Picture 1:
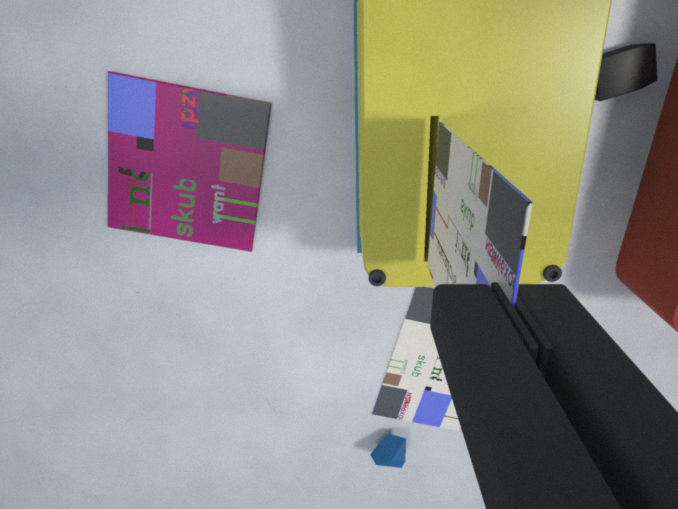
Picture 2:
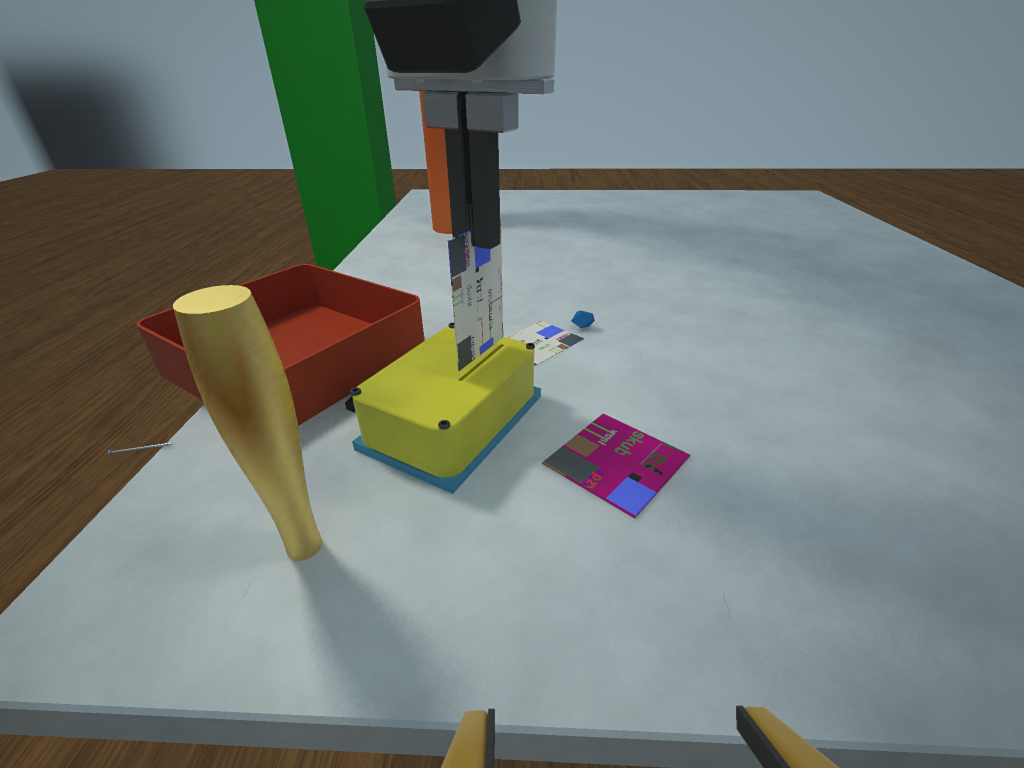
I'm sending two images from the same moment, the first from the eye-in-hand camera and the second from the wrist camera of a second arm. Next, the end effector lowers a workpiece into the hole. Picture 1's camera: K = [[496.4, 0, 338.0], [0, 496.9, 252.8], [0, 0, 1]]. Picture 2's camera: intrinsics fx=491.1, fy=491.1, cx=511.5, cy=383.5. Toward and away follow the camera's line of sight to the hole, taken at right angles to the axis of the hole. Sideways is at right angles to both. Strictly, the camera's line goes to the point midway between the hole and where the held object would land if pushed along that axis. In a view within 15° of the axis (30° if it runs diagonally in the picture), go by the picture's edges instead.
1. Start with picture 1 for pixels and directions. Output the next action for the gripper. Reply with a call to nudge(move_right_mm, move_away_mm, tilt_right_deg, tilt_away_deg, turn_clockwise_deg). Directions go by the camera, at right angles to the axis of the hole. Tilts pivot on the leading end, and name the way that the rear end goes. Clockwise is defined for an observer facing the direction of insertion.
nudge(-0.1, 0.0, 0, 0, -2)
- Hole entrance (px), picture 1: (430, 193)
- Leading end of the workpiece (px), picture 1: (434, 198)
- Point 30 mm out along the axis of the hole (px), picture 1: (447, 221)
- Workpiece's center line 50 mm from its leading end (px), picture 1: (466, 256)
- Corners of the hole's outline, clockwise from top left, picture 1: (430, 116), (438, 115), (431, 261), (424, 261)
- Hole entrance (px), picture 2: (482, 361)
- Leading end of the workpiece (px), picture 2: (482, 353)
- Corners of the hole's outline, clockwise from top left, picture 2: (457, 379), (501, 343), (504, 344), (461, 380)
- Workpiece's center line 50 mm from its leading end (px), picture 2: (478, 285)
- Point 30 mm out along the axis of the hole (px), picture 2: (480, 322)
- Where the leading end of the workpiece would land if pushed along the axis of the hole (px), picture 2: (482, 361)
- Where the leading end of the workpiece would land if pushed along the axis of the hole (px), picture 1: (431, 193)
